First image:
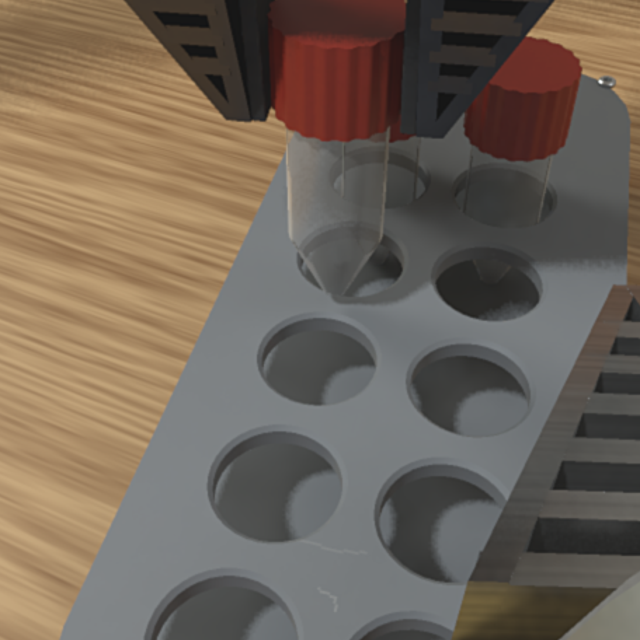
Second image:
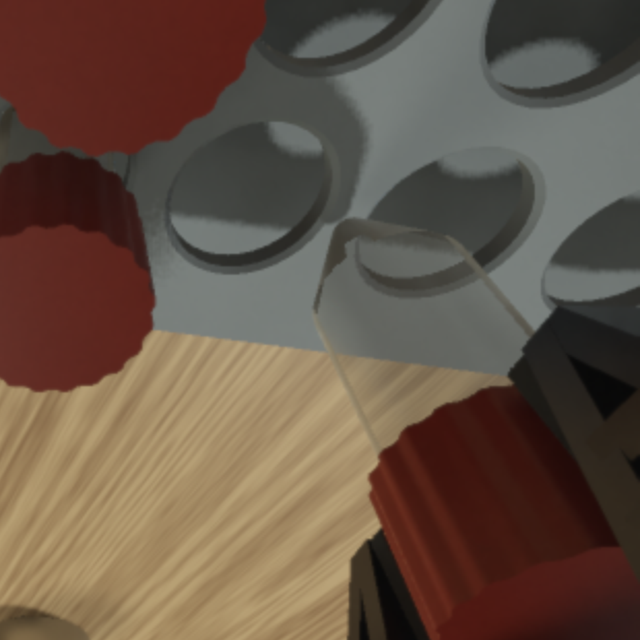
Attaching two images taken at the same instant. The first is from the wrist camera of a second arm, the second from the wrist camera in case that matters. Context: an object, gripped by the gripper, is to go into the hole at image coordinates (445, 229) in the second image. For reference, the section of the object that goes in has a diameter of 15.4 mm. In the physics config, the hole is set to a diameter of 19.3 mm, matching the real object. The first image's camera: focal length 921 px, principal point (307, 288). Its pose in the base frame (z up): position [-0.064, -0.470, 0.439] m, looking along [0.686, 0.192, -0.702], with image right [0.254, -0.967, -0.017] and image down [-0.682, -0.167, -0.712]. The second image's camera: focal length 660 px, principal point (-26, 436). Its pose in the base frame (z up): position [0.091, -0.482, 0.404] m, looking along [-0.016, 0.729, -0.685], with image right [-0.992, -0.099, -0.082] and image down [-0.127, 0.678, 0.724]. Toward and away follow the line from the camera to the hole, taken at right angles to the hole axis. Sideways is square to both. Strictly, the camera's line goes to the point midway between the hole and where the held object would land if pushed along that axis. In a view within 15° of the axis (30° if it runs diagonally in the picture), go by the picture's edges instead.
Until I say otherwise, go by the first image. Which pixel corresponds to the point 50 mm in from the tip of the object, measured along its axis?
(339, 30)
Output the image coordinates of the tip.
(334, 289)
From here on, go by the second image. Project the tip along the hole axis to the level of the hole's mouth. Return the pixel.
(341, 219)
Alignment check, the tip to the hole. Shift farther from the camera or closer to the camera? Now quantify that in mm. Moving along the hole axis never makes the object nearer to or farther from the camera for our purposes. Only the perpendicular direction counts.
Farther, 10.2 mm
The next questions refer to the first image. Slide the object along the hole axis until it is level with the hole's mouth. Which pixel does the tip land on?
(334, 301)
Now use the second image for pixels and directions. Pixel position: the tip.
(348, 231)
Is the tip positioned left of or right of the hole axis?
Left
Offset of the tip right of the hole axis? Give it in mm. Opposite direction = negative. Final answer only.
-8.3
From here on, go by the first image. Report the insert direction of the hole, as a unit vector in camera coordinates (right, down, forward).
[0.02, 0.71, 0.70]
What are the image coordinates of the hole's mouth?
(319, 356)
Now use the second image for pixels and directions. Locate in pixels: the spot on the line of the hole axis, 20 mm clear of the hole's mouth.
(522, 325)
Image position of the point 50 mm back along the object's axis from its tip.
(572, 585)
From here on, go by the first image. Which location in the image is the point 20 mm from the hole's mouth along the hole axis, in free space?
(318, 269)
